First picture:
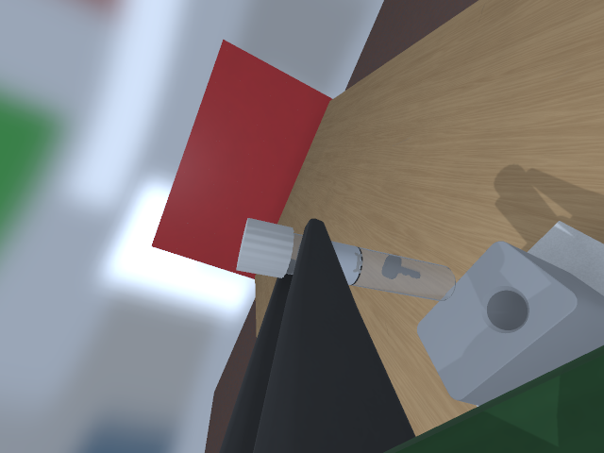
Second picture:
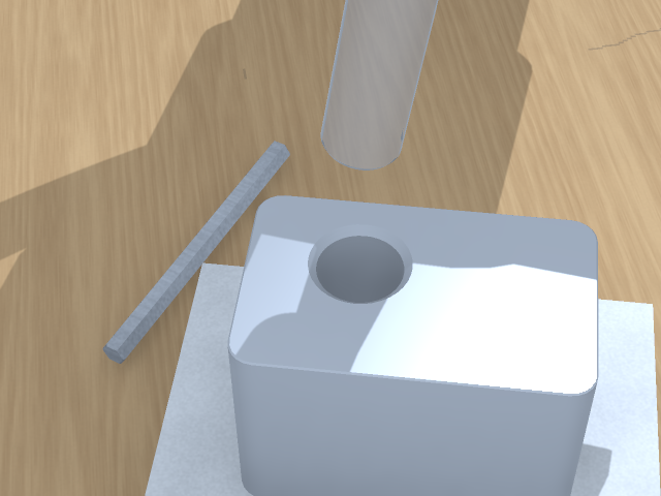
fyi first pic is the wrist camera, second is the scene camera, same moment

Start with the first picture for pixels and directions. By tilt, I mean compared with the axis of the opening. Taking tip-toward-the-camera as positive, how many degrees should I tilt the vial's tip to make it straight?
-2 degrees

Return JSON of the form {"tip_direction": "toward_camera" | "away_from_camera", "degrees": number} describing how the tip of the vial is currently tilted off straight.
{"tip_direction": "toward_camera", "degrees": 2}

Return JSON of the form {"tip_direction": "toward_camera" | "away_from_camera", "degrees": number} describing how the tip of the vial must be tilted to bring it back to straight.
{"tip_direction": "away_from_camera", "degrees": 2}

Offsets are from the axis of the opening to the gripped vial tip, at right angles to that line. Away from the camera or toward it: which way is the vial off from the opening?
away

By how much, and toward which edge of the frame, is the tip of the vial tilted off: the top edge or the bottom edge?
8° toward the top edge

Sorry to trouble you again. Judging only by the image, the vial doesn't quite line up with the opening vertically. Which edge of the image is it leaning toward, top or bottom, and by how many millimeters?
Top, 1 mm

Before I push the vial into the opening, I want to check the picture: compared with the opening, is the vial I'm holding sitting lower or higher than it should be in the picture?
higher

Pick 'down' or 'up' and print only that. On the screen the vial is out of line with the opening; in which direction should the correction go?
down
